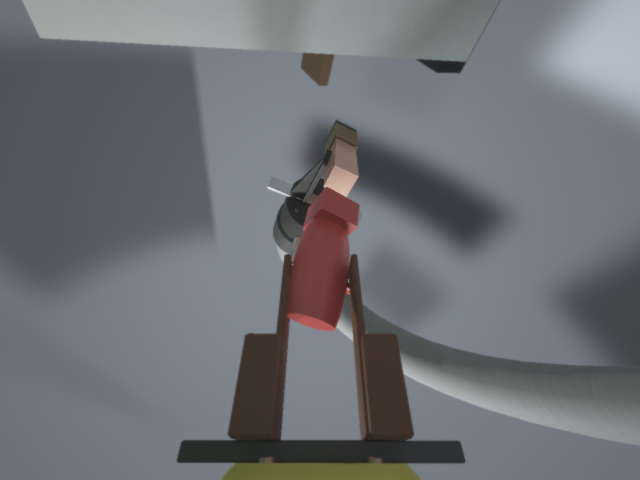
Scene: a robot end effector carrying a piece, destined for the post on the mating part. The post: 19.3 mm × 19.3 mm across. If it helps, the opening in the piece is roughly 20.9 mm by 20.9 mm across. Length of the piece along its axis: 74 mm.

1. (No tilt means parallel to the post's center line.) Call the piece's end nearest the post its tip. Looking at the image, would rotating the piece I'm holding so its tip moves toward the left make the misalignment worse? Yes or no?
No
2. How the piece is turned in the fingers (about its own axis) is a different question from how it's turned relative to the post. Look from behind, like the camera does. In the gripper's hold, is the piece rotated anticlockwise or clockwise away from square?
It's rotated clockwise by 29.4 degrees.
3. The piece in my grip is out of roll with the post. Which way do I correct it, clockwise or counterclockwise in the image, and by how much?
Counterclockwise, by 6.2°.
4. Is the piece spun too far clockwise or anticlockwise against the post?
clockwise
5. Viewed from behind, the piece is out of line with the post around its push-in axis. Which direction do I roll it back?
Counterclockwise
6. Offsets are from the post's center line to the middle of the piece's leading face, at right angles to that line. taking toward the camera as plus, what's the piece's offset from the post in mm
+2.2 mm
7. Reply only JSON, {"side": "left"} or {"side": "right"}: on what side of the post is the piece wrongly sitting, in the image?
{"side": "left"}
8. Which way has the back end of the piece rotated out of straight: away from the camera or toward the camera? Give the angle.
Away from the camera, 14.5°
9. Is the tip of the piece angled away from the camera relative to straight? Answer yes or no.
no
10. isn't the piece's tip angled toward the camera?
yes
